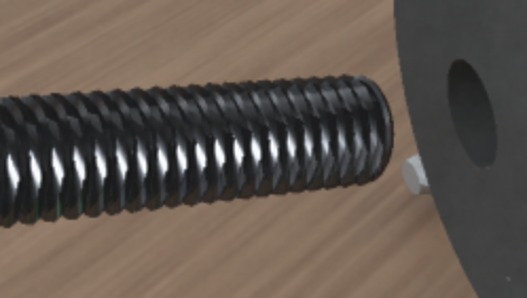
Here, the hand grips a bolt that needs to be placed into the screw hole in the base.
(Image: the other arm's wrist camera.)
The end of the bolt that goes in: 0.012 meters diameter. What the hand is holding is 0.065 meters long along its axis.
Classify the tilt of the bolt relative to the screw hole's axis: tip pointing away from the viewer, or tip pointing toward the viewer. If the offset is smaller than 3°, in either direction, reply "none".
Away
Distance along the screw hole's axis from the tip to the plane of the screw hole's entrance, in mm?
11 mm
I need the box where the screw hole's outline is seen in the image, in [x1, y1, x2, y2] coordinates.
[447, 59, 497, 168]
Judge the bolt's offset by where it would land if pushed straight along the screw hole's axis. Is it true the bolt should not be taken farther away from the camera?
Yes
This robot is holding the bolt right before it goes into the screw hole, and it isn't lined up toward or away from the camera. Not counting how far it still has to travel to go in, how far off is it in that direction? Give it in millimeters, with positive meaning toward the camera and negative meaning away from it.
-4 mm
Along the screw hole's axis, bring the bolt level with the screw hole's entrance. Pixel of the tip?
[456, 104]
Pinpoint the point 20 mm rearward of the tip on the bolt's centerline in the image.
[188, 145]
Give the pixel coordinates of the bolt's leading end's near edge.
[395, 123]
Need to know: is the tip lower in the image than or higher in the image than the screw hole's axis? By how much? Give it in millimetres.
1 mm higher
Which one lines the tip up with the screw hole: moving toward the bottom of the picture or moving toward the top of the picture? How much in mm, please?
1 mm down
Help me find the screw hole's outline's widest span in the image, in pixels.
113
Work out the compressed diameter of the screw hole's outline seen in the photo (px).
41
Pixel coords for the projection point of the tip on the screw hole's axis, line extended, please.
[378, 139]
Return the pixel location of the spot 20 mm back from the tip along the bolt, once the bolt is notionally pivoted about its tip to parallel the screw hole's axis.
[176, 179]
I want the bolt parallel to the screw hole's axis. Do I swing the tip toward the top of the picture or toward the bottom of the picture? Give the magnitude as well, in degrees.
8° up
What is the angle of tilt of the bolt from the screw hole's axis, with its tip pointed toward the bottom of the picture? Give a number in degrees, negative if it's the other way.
8
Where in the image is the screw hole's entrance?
[471, 114]
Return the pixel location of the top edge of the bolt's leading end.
[357, 76]
